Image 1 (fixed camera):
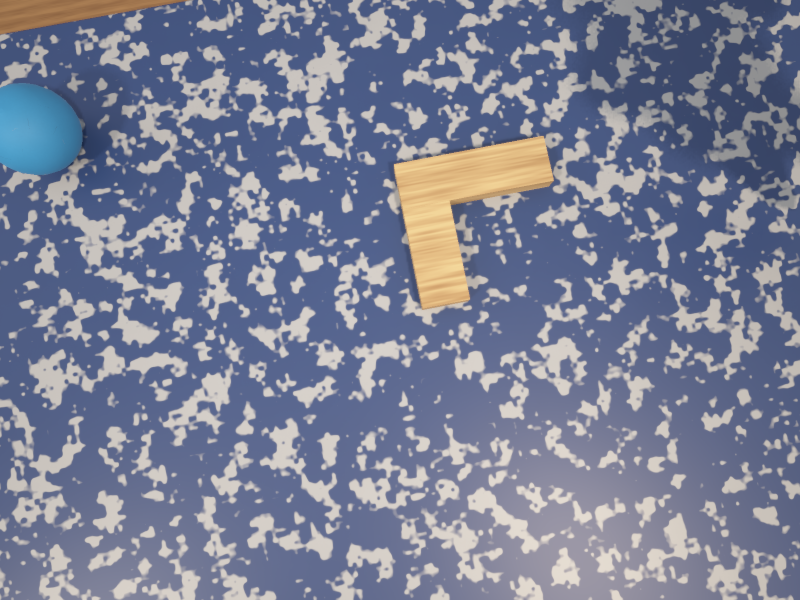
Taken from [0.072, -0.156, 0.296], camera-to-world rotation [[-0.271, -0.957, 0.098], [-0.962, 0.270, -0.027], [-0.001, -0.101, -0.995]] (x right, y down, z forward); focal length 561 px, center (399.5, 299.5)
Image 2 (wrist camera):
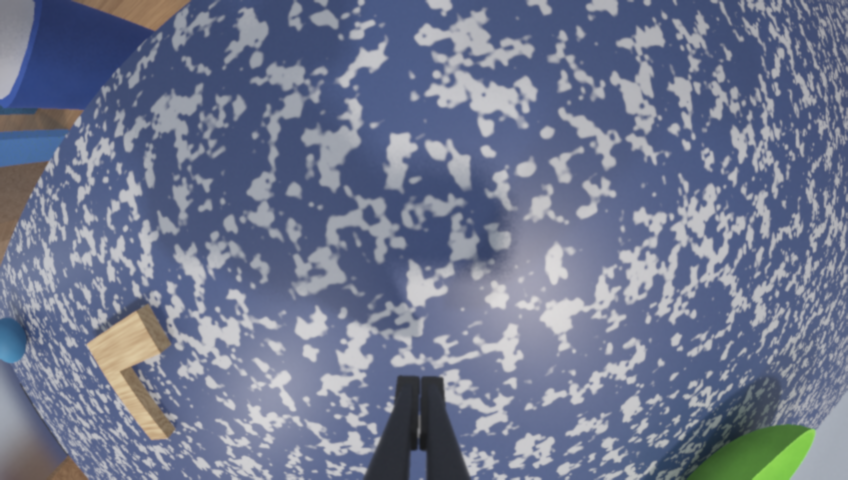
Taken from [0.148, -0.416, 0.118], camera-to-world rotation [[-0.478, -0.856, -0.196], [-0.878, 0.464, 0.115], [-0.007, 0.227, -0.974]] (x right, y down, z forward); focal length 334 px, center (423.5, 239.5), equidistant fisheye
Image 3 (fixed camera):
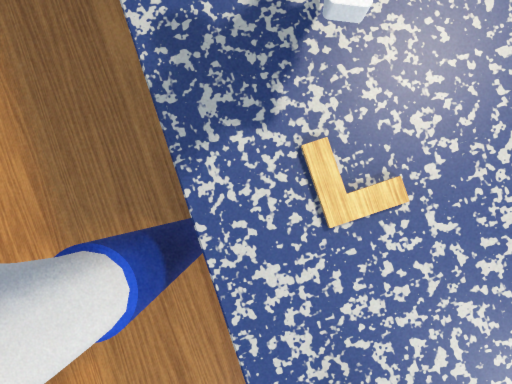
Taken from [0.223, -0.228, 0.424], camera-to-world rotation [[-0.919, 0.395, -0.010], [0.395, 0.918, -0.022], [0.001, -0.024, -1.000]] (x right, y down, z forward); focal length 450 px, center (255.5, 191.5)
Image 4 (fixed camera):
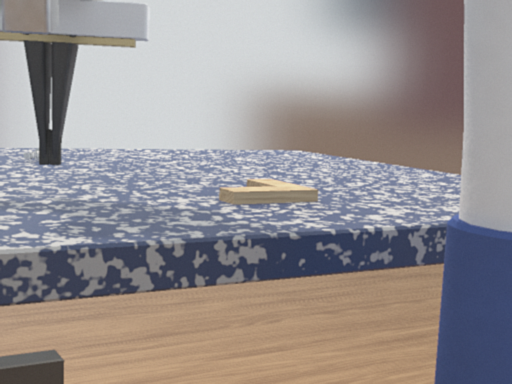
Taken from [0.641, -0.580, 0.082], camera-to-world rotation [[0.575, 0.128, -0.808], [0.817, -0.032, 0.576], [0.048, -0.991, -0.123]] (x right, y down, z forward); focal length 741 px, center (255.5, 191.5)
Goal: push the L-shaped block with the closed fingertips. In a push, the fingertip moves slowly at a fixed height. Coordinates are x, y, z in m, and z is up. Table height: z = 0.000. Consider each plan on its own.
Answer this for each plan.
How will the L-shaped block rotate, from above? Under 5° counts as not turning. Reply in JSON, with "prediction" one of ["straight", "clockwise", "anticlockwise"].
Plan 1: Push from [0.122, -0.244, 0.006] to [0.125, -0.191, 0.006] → {"prediction": "clockwise"}
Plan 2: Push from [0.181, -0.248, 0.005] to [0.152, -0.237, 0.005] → {"prediction": "clockwise"}
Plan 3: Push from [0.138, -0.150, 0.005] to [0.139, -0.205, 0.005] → {"prediction": "straight"}
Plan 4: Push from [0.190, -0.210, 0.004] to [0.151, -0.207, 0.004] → {"prediction": "straight"}
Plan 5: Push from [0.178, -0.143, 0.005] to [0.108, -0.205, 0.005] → {"prediction": "anticlockwise"}
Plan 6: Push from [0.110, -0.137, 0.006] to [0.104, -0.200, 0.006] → {"prediction": "anticlockwise"}
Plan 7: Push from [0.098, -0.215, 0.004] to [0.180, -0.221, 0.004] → {"prediction": "anticlockwise"}
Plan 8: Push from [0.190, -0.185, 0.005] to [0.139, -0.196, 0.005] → {"prediction": "anticlockwise"}
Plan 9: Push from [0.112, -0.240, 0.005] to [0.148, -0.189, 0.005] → {"prediction": "clockwise"}
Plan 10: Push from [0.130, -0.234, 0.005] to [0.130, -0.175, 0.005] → {"prediction": "clockwise"}
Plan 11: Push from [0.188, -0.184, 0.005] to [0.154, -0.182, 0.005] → {"prediction": "anticlockwise"}
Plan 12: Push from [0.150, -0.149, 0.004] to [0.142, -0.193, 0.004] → {"prediction": "straight"}
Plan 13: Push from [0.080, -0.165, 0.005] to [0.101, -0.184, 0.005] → {"prediction": "straight"}
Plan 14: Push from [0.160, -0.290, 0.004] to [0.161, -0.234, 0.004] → {"prediction": "anticlockwise"}
